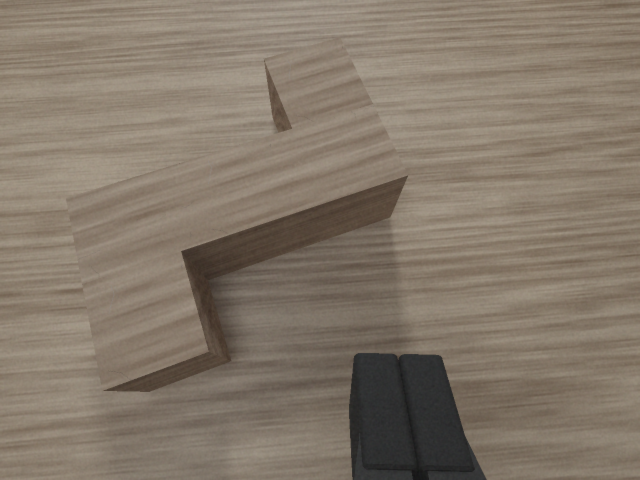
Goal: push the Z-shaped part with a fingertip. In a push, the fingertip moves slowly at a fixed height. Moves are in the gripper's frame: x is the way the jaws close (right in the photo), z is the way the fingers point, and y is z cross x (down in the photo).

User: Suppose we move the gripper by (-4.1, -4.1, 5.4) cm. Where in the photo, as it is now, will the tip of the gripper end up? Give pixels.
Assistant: (238, 127)

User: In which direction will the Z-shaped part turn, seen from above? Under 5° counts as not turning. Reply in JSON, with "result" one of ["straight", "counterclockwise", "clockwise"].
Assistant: {"result": "counterclockwise"}
